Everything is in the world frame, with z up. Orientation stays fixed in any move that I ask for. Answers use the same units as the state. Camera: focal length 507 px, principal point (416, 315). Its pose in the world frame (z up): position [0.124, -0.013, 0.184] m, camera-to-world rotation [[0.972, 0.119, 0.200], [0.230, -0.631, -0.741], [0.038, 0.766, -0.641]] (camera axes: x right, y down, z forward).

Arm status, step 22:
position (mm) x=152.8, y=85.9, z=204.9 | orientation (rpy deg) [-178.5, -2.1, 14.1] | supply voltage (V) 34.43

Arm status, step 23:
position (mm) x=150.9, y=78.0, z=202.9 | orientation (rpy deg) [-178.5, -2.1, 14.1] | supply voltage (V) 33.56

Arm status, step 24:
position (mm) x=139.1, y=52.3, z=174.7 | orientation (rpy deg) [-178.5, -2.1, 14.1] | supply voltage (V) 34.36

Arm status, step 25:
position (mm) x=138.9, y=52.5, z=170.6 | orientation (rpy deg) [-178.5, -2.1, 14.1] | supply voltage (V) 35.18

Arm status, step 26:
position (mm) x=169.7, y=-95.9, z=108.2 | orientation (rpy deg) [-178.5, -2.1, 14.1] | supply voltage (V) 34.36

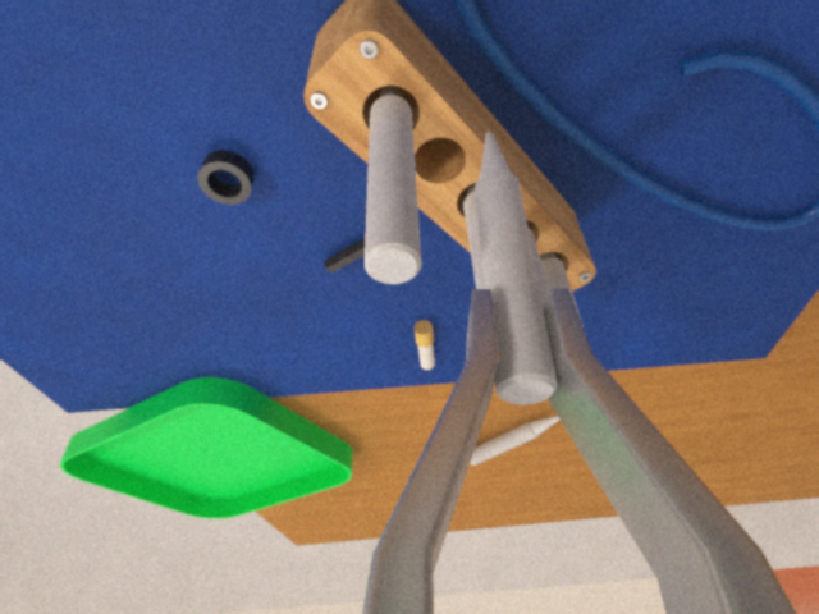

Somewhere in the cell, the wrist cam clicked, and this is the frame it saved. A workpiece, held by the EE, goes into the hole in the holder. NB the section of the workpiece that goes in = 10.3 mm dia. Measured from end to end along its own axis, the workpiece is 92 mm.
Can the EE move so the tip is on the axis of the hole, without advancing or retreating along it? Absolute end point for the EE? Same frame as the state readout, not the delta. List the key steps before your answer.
Now at x=169.7, y=-95.9, z=108.2
Move by x=-12.5, y=-13.3, z=0.0
x: 169.7 - 12.5 = 157.2
y: -95.9 - 13.3 = -109.2
z: 108.2 + 0.0 = 108.2
Final answer: x=157.2, y=-109.2, z=108.2

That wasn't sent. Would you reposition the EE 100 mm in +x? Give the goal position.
x=269.7, y=-95.9, z=108.2

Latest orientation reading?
[-178.5, -2.1, 14.1]
